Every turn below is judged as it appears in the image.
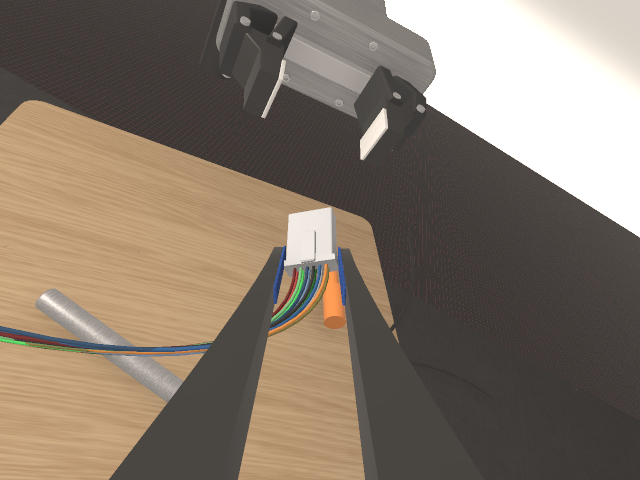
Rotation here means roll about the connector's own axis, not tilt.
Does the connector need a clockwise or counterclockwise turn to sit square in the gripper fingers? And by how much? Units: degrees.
17° clockwise

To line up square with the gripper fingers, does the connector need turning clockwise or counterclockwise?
Clockwise
